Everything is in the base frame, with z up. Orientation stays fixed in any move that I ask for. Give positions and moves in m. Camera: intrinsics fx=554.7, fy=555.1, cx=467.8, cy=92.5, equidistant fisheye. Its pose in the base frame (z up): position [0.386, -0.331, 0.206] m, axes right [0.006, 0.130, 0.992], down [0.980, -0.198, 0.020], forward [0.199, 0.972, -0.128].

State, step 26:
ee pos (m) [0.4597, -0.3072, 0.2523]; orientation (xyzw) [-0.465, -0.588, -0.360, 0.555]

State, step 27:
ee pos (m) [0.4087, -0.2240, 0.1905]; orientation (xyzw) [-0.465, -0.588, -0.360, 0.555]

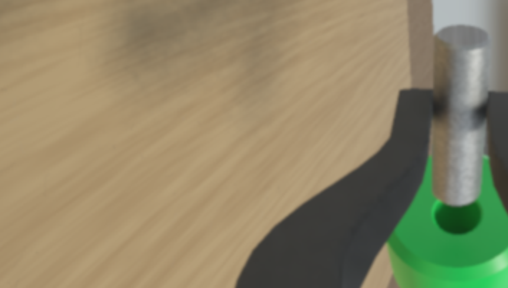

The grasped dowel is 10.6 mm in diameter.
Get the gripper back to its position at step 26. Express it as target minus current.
[0.0510, -0.0832, 0.0618]
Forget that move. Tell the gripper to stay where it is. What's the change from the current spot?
[0.0000, 0.0000, 0.0000]
